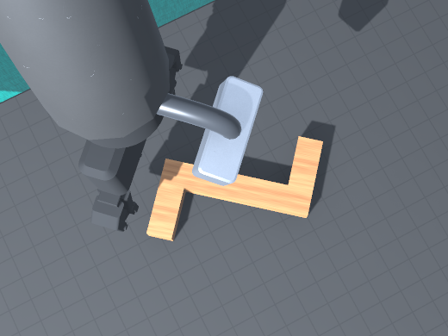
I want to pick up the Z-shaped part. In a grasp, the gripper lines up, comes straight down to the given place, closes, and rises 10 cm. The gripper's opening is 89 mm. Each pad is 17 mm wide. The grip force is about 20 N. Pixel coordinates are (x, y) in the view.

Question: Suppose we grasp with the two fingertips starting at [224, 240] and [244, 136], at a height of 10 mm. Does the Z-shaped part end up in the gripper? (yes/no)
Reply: yes
